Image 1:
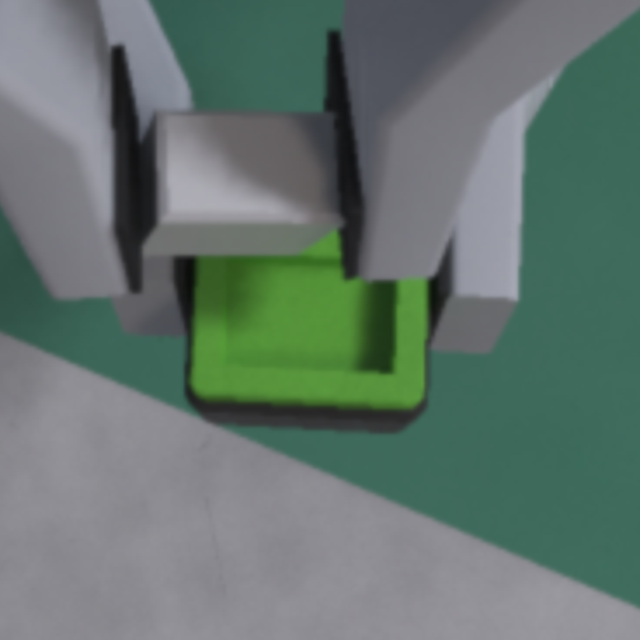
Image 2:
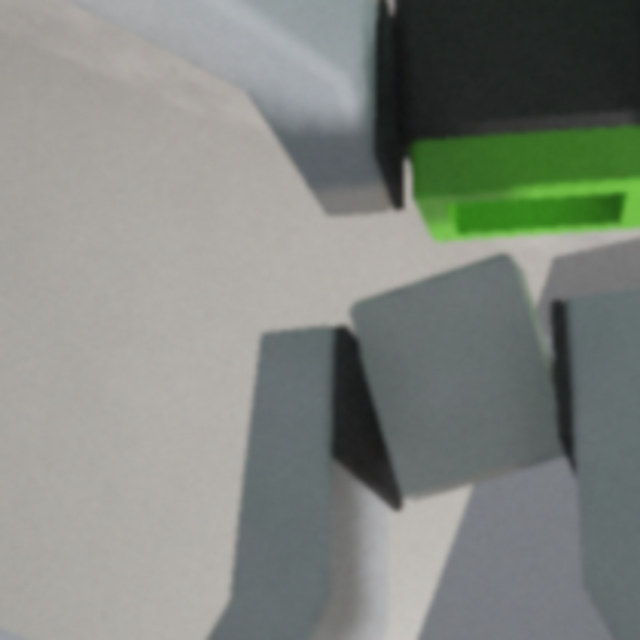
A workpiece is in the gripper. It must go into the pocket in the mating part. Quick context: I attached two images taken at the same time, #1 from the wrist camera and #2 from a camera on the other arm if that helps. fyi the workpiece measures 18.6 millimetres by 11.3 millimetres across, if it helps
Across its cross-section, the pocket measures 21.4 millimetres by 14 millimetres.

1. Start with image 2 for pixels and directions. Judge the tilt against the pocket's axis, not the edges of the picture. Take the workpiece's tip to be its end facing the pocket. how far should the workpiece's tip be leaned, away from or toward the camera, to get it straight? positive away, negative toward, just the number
+2°
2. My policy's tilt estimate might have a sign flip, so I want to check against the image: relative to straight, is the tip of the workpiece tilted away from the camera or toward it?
The tip is tilted toward the camera.
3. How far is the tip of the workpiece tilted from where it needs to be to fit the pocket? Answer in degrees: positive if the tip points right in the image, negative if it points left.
-14°
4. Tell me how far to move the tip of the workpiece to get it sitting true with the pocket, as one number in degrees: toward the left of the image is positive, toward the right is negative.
-14°
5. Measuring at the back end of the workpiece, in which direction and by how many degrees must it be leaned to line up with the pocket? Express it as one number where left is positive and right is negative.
+14°
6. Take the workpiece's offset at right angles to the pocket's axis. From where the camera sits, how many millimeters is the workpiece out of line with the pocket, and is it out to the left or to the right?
12.2 mm, to the left
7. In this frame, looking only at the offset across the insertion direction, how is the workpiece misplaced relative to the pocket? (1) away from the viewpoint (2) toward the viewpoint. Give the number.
2
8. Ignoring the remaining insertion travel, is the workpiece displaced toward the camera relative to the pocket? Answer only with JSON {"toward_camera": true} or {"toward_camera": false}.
{"toward_camera": true}
